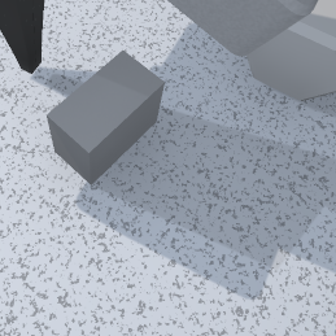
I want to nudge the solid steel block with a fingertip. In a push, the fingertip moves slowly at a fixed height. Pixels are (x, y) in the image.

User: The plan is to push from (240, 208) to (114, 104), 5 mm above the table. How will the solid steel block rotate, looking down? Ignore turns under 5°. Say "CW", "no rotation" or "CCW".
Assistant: CCW

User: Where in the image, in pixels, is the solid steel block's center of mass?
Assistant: (106, 118)

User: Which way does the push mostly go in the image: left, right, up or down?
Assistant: left
